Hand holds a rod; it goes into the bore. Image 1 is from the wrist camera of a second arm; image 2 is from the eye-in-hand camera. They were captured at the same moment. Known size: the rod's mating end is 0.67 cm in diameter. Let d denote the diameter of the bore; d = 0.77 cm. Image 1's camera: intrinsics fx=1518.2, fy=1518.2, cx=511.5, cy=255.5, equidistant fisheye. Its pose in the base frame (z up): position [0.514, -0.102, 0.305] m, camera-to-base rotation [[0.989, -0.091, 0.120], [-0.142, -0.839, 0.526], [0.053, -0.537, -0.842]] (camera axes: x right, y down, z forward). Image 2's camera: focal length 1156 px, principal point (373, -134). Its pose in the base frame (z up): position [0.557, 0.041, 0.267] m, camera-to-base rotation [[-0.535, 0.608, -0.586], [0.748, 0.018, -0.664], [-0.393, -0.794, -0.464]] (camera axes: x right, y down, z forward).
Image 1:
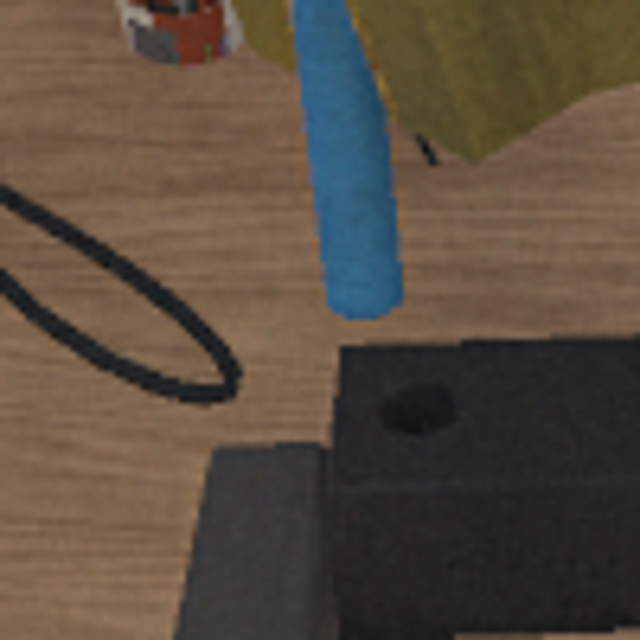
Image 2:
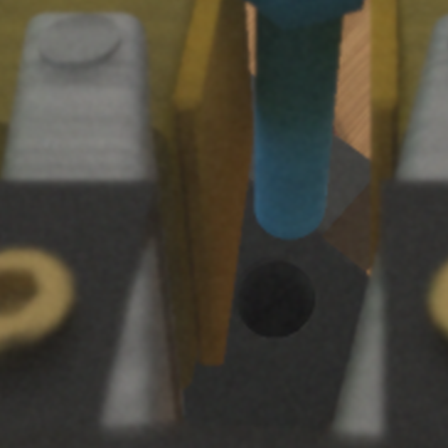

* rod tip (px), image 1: (366, 305)
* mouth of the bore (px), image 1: (418, 406)
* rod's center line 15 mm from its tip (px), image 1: (348, 141)
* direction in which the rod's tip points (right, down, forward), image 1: [0.06, 0.90, 0.44]
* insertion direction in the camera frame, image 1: [0.02, 0.88, 0.48]
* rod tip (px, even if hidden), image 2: (289, 209)
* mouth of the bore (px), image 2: (276, 297)
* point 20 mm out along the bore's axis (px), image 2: (267, 200)
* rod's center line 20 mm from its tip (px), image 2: (295, 93)
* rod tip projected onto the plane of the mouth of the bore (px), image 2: (293, 261)
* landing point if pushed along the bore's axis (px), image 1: (376, 415)
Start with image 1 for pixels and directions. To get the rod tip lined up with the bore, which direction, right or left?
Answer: right
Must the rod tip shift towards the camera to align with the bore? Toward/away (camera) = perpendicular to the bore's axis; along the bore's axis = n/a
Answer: no
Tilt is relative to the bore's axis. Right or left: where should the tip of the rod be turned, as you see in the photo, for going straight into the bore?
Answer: left
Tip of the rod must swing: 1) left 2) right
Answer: 1
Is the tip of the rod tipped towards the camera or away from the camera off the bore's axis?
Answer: towards
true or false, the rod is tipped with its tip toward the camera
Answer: true
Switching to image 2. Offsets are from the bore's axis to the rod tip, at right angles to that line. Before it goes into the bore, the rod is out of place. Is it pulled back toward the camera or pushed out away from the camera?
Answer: Pushed out
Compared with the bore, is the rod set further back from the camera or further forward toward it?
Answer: Further back
